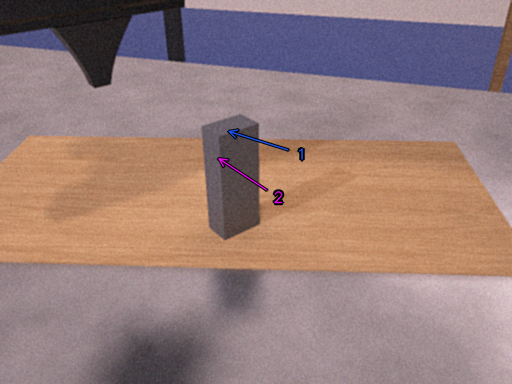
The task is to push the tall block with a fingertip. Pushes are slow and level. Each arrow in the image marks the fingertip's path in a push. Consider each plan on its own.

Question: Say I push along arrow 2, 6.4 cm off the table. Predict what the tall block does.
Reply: It starts to tip over.

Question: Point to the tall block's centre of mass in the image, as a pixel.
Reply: (232, 178)

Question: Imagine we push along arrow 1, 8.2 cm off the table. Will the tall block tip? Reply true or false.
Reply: true
